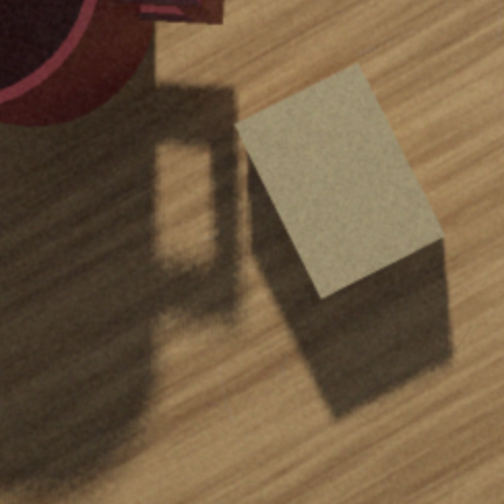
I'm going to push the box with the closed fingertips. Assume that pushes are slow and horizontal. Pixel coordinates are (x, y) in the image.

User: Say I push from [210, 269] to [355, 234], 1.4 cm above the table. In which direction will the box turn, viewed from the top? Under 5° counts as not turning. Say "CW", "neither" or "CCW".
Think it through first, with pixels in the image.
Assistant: In the image, it goes mostly right.
The center of mass is at [341, 180].
The push's line passes below the center of mass.
Pushing right, below the center of mass, turns it counterclockwise.
Answer: CCW
